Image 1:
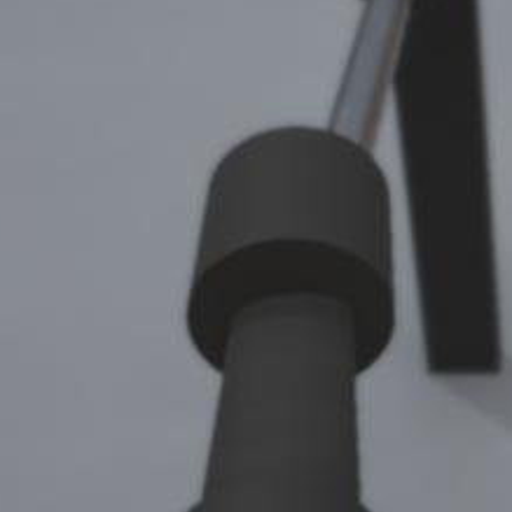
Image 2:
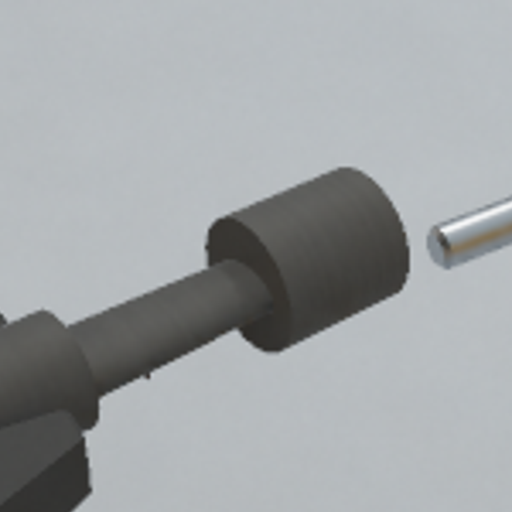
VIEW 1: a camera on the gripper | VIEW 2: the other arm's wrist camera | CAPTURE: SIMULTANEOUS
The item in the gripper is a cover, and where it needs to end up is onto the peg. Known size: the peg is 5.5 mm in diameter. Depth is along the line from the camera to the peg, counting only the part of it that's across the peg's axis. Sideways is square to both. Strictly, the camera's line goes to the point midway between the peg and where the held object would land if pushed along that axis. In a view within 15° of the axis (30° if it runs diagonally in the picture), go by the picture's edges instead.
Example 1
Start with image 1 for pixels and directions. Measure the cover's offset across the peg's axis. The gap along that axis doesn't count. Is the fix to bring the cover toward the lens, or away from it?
Away from the lens, 4.6 mm.
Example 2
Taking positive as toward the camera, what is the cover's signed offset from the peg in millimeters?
+4.6 mm
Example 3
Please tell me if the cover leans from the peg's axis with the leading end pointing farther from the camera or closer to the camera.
Farther
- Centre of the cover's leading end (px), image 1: (300, 200)
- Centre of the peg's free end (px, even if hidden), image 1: (335, 191)
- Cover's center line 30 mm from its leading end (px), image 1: (284, 445)
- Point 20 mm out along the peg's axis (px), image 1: (295, 333)
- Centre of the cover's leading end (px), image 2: (366, 231)
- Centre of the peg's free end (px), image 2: (434, 250)
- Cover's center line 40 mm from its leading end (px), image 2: (55, 374)
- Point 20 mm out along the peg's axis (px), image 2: (284, 308)
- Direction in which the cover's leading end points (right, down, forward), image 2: [0.74, -0.33, 0.59]
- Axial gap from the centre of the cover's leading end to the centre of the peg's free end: 8.4 mm
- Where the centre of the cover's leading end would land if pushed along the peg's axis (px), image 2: (428, 208)
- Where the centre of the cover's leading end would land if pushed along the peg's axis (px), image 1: (317, 146)
